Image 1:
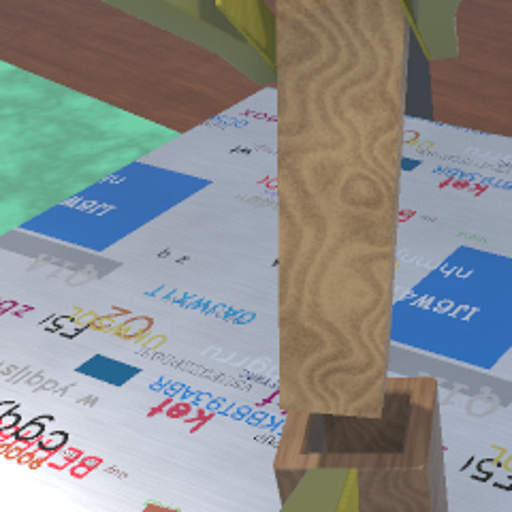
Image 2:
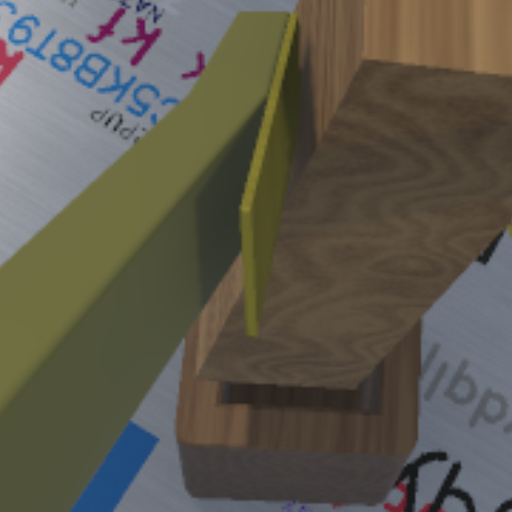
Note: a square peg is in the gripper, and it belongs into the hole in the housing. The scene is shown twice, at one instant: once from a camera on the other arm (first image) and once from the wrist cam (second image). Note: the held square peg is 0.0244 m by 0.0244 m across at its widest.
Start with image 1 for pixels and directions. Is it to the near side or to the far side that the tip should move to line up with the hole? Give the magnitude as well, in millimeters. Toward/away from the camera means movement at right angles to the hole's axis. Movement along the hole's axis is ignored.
Near side, 1.4 mm

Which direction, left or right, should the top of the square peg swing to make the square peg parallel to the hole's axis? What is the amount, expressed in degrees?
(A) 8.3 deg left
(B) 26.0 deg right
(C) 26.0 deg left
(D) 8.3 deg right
A

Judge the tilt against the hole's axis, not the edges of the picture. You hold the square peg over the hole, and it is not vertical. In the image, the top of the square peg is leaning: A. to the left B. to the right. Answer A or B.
B

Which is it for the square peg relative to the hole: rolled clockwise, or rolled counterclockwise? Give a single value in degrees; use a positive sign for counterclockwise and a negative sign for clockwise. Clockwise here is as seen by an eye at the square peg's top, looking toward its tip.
1.5

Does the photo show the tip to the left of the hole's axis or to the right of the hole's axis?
Left
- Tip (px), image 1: (336, 384)
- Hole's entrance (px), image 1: (358, 420)
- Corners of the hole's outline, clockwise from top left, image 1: (318, 392), (410, 391), (401, 450), (302, 451)
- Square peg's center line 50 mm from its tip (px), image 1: (341, 206)
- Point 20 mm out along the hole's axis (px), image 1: (349, 357)
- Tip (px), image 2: (280, 304)
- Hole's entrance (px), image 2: (305, 328)
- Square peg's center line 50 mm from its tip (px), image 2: (349, 194)
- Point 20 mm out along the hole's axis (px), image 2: (311, 293)
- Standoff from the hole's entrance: 11.2 mm
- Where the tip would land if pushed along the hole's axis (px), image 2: (278, 324)
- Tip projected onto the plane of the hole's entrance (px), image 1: (341, 419)
